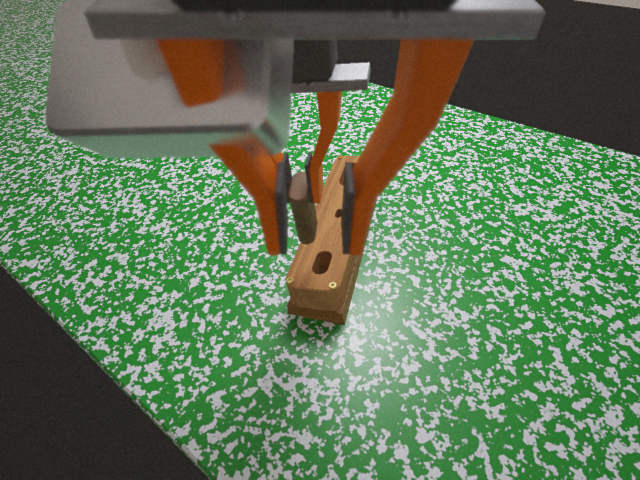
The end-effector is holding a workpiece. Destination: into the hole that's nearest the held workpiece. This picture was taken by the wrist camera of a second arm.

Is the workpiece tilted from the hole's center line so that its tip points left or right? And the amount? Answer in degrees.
left, 1 degree
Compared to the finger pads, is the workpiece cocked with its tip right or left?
left
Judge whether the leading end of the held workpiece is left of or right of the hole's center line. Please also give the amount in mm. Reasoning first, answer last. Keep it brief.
Tip at [308, 230], hole at [322, 262]
Gap along the axis ≈ 37.0 mm
Pushed straight in, it lands at [315, 263]
Its miss has a component of 7.1 px left
Scale that way ≈ 1.21 px/mm
Offset = 7.1 / 1.21 = 5.9 mm
Answer: left, 5.9 mm
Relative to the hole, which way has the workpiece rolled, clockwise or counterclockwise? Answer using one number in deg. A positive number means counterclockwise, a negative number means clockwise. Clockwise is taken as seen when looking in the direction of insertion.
+7
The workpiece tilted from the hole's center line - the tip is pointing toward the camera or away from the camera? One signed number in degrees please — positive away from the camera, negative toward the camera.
+15
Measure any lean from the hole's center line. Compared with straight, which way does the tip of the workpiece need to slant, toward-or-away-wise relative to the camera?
Toward the camera
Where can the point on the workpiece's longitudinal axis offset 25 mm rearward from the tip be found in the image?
[304, 211]
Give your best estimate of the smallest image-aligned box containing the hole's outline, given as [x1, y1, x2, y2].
[312, 251, 331, 273]
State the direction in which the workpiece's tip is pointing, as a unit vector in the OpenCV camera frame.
[0.09, 0.53, 0.84]
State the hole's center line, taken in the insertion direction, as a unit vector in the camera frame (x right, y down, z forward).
[0.14, 0.73, 0.67]
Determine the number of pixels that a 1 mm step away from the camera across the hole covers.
0.9
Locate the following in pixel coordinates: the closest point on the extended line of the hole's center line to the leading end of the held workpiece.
[315, 229]
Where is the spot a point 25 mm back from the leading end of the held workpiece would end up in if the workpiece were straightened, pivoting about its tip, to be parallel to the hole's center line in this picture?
[302, 205]
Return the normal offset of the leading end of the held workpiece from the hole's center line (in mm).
5.8 mm
